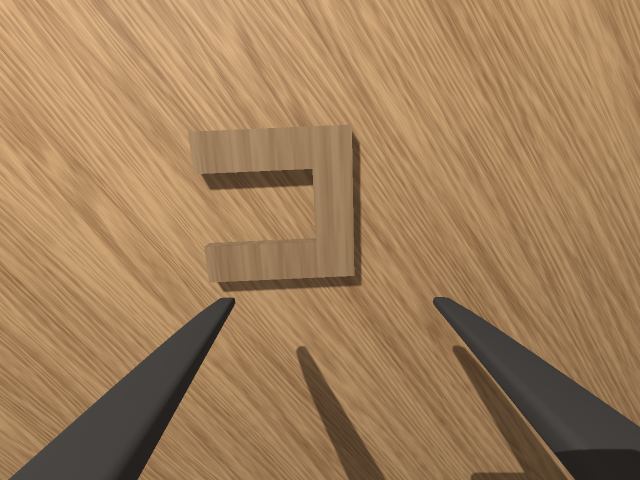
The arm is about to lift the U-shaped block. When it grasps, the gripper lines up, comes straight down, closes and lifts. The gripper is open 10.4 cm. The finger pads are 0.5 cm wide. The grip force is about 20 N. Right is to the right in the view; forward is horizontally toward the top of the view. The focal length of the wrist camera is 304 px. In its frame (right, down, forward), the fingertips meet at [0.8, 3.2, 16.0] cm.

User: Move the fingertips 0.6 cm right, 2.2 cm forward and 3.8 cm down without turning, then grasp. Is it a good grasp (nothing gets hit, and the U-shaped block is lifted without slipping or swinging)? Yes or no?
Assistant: No

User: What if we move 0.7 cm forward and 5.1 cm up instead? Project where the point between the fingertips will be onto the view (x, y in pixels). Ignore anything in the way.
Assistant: [343, 346]
